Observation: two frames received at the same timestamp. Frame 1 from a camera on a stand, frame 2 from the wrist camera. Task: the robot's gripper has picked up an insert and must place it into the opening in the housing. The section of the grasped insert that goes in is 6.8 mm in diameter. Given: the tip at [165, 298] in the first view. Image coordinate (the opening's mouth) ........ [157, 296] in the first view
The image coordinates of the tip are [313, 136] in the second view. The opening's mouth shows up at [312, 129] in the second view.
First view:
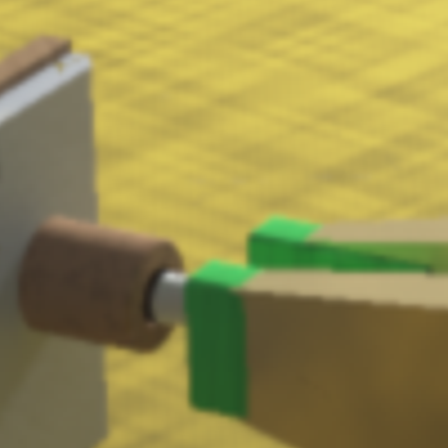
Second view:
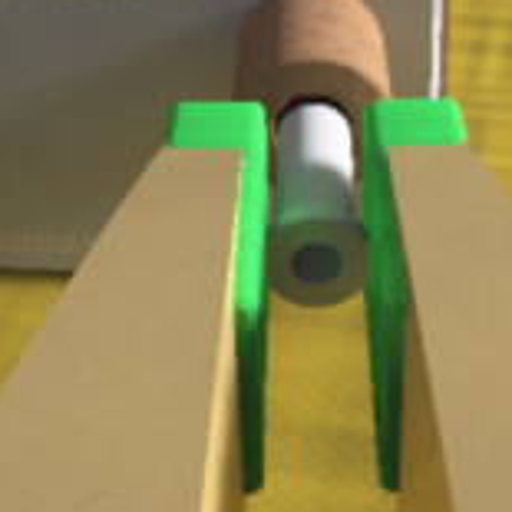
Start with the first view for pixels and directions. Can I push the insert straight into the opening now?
Yes. It's lined up and straight, so push it straight in.
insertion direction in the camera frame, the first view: [-0.86, -0.08, 0.50]
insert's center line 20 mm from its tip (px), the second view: [316, 256]
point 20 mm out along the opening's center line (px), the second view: [315, 247]
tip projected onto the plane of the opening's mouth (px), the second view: [313, 129]
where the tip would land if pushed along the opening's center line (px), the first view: [158, 296]
